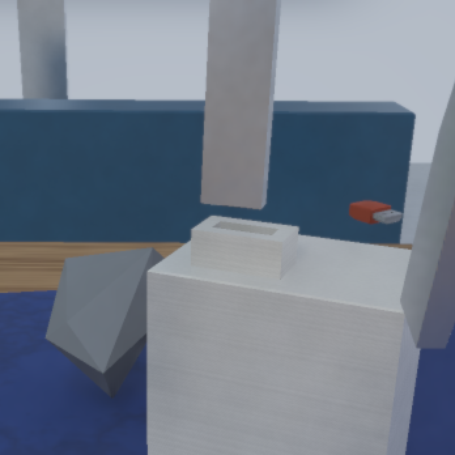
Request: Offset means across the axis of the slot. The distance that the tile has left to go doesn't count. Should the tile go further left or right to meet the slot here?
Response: right
